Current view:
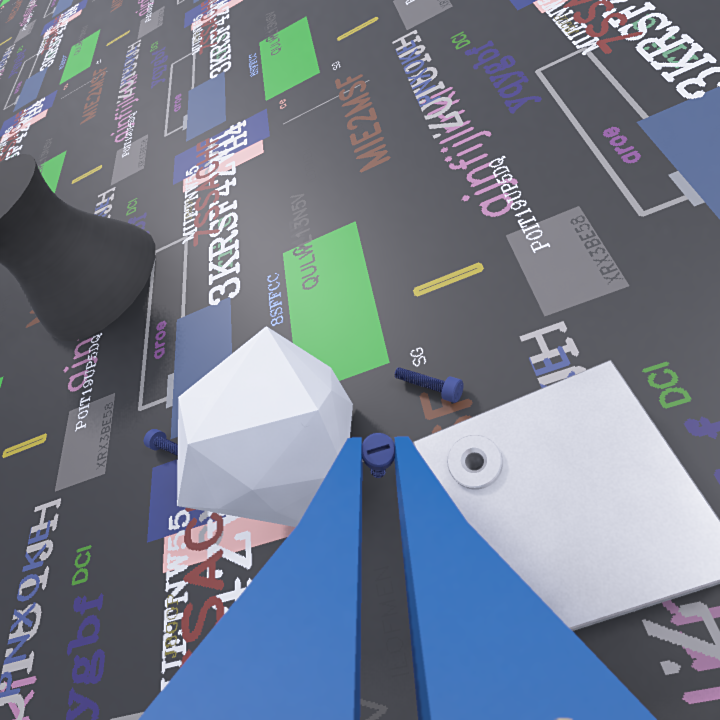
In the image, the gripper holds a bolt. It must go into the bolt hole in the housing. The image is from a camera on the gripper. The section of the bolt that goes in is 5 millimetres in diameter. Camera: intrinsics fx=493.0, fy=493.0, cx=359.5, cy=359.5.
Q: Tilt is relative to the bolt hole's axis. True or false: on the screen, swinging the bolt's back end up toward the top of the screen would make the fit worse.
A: False
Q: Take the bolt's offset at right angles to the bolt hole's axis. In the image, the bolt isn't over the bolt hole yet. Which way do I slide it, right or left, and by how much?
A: Right, 29.5 mm
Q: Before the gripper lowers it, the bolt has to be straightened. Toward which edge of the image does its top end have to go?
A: Left
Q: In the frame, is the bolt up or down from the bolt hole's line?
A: It's down from the line in the frame.
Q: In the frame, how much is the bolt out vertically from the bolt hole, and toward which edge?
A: 3.0 mm, toward the bottom edge
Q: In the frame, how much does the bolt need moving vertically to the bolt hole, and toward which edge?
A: 3.0 mm, toward the top edge
